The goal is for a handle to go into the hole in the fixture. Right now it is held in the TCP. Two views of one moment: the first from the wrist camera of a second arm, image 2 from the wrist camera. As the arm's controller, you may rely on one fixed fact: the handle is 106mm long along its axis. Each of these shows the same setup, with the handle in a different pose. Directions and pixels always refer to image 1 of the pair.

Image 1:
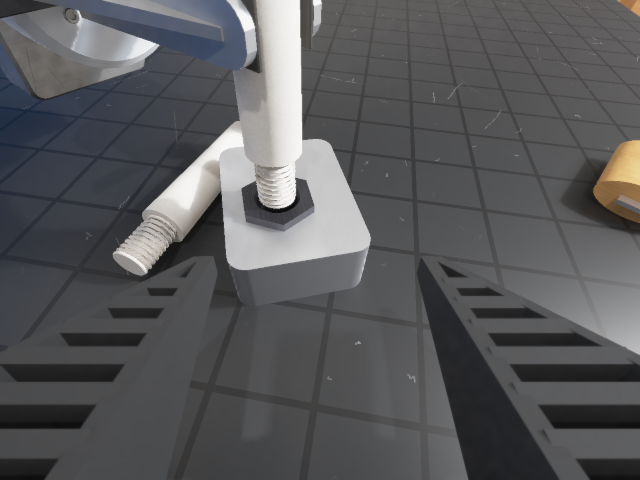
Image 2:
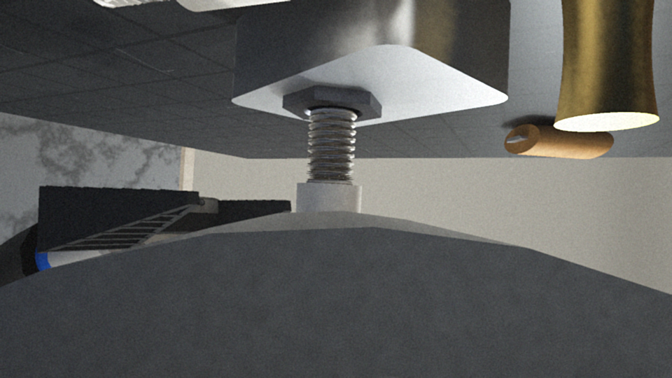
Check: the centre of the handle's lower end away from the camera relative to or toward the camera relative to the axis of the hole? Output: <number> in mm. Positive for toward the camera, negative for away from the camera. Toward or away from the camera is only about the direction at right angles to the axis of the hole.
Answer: 0

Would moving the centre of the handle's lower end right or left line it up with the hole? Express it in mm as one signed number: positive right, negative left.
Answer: 0
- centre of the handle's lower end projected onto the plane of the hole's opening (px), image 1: (277, 196)

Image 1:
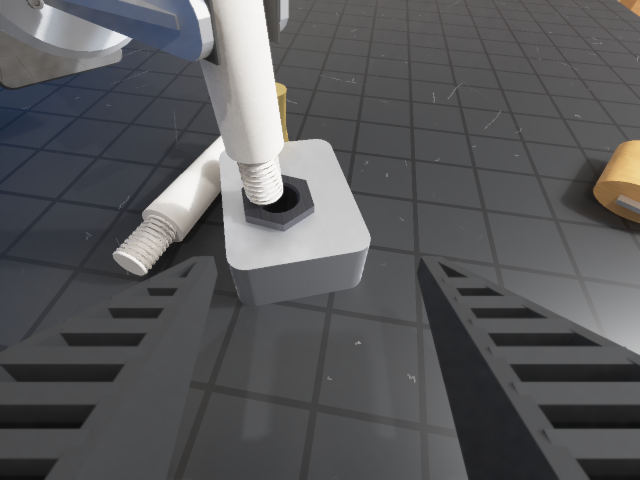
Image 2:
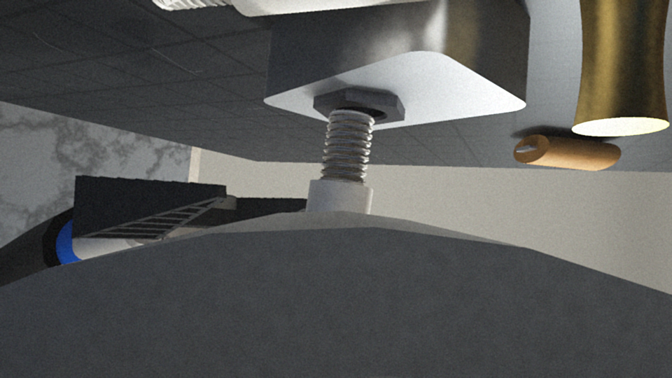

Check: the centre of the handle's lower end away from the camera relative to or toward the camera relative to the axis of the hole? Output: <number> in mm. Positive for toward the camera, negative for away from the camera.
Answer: -1

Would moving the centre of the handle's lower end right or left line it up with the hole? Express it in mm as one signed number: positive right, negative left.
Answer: 5
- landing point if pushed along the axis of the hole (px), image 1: (265, 196)

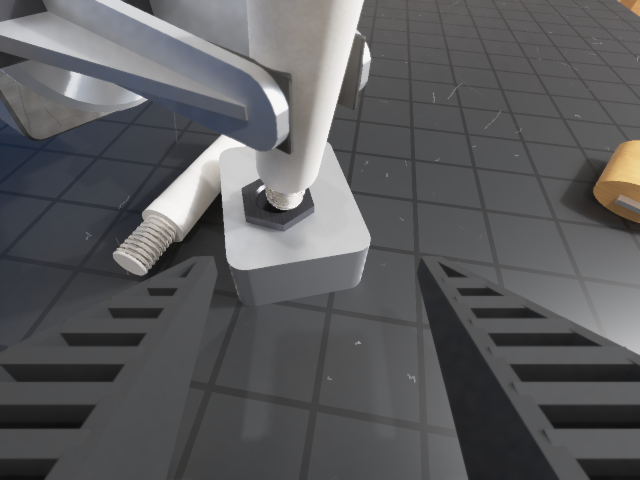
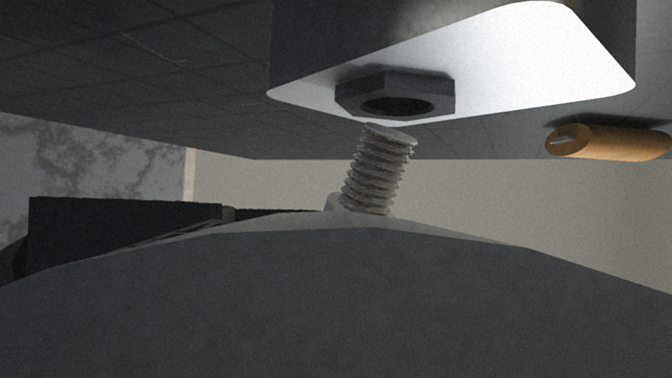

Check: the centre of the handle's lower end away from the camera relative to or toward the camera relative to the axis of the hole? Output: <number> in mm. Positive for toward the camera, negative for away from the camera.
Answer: 3

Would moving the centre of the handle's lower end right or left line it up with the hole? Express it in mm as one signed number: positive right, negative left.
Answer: -3
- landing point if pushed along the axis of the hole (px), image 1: (285, 201)

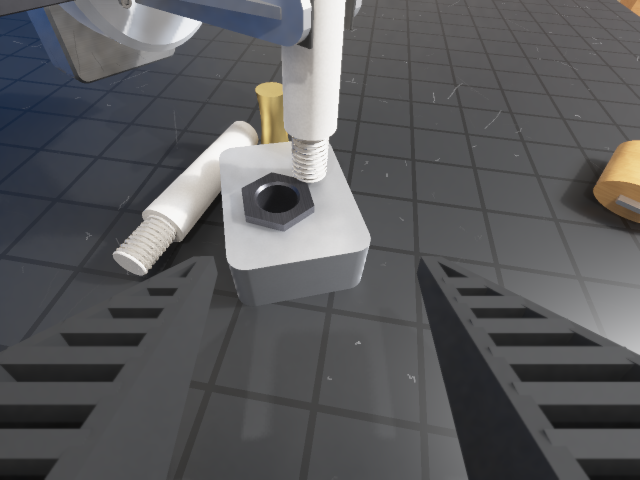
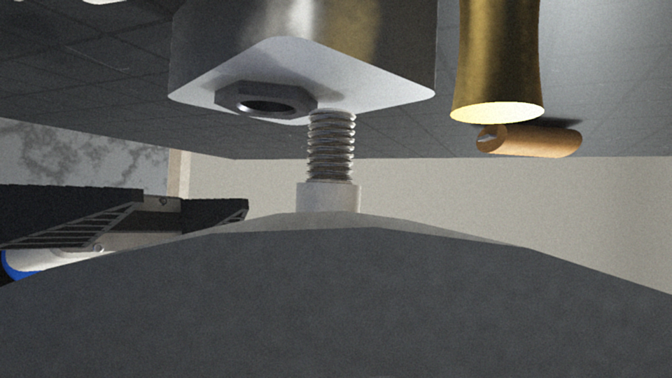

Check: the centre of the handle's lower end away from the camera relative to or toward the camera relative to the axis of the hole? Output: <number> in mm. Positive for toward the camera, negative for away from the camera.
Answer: -16

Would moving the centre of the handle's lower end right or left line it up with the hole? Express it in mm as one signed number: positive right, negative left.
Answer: -15
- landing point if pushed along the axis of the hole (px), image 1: (309, 172)

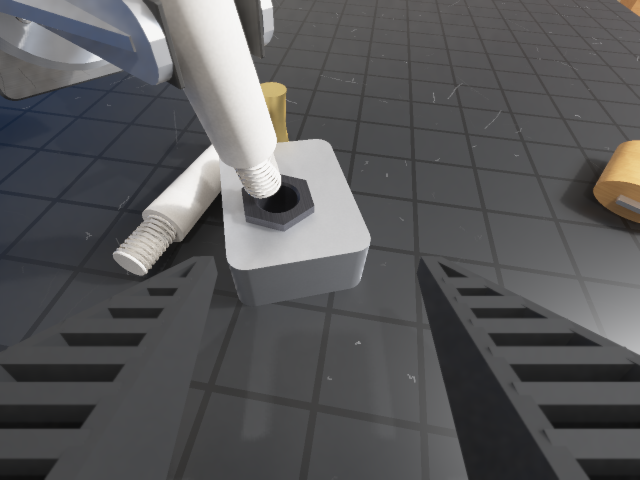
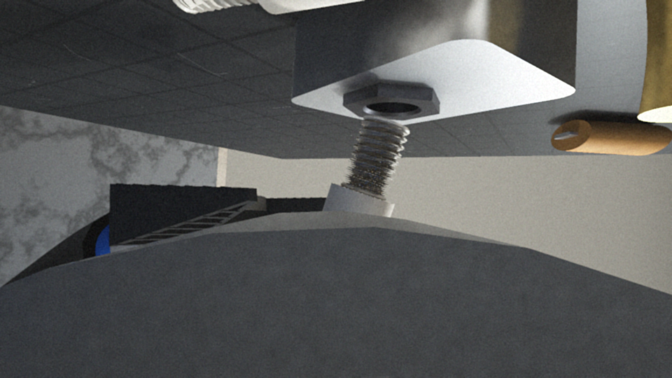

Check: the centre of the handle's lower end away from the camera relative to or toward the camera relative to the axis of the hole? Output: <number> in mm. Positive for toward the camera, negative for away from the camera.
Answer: -3

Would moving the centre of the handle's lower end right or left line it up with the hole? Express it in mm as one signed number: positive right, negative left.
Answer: 5
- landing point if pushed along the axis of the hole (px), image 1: (264, 193)

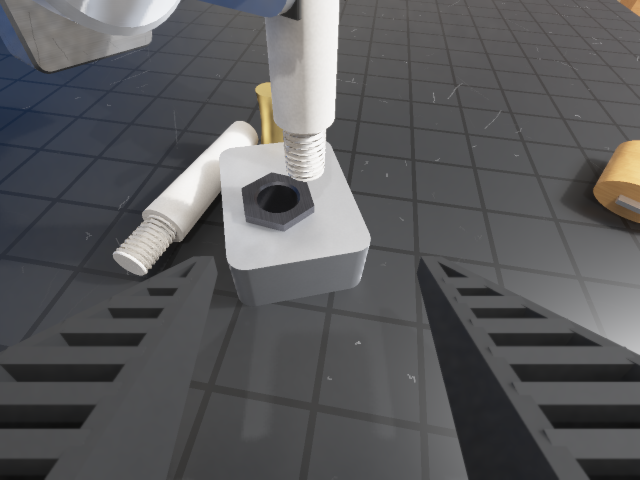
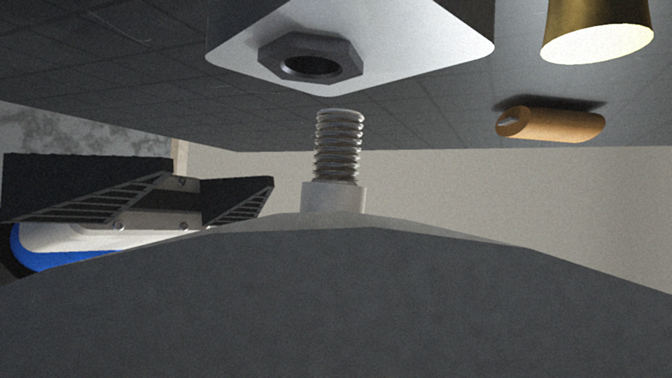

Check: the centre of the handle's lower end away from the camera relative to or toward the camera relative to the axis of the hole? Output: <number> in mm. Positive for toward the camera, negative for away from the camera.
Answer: -3

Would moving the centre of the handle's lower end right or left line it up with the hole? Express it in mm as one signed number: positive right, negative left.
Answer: -12
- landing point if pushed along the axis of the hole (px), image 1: (305, 191)
